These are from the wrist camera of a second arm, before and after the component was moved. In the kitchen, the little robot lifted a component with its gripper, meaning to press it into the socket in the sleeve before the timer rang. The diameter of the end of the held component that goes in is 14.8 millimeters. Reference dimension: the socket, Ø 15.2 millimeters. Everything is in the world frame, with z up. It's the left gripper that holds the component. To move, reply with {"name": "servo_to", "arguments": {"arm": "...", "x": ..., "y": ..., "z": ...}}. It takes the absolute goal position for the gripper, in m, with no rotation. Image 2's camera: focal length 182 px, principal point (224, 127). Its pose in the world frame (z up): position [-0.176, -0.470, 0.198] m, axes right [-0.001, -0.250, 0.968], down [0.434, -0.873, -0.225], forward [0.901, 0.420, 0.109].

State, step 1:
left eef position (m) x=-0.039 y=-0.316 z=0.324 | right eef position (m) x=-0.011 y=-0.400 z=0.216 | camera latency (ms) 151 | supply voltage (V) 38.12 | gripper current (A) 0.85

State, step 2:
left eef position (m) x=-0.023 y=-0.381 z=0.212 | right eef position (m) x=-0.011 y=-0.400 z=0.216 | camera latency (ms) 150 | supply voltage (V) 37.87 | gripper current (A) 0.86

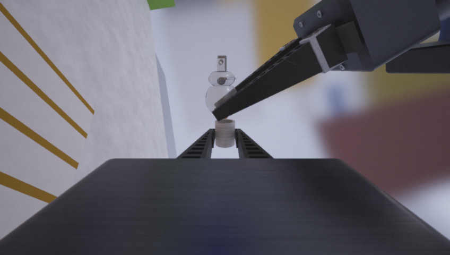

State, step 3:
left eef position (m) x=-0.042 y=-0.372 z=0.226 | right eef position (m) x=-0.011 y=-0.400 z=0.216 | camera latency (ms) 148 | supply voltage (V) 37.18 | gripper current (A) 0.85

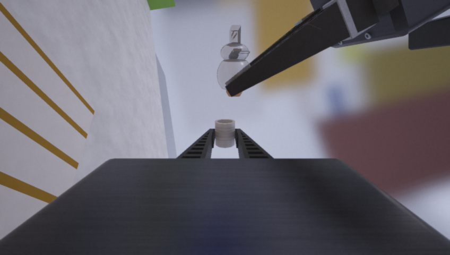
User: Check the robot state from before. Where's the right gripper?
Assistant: x=-0.011 y=-0.400 z=0.216
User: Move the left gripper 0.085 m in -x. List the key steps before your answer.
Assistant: Now at x=-0.042 y=-0.372 z=0.226
Move by x=-0.085 y=0.000 z=0.000
x: -0.042 - 0.085 = -0.127
y: -0.372 + 0.000 = -0.372
z: 0.226 + 0.000 = 0.226
Answer: {"name": "servo_to", "arguments": {"arm": "left", "x": -0.127, "y": -0.372, "z": 0.226}}
